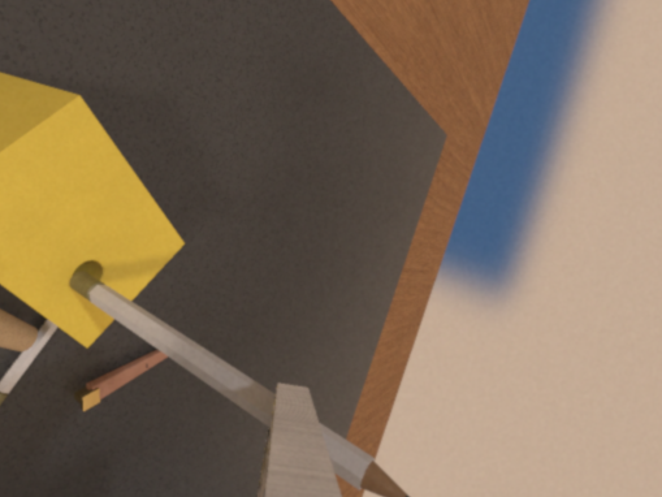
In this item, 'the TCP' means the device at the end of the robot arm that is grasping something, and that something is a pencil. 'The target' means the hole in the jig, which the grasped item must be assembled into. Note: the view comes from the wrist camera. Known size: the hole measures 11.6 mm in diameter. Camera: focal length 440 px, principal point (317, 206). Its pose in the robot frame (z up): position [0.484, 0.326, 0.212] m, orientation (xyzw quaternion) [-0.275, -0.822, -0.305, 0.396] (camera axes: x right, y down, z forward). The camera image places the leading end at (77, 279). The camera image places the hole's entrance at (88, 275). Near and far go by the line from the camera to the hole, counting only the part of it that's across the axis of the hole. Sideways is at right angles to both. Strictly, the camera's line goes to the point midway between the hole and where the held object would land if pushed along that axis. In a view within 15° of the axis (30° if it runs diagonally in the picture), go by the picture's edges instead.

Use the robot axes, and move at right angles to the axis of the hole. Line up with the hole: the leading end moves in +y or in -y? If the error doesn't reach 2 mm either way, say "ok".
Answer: +y
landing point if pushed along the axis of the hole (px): (77, 279)
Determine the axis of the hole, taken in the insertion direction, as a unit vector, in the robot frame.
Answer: [0.00, 0.00, -1.00]
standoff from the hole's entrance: 0.4 mm
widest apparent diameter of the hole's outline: 35 px
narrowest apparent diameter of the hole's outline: 25 px
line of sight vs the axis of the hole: 39°
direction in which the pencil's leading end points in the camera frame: [-0.82, -0.28, 0.50]
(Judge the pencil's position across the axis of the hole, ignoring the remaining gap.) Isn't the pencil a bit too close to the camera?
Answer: Yes
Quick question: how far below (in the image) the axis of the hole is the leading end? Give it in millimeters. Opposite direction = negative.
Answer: 3.0
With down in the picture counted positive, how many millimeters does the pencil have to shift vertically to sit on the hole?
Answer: -3.0 mm
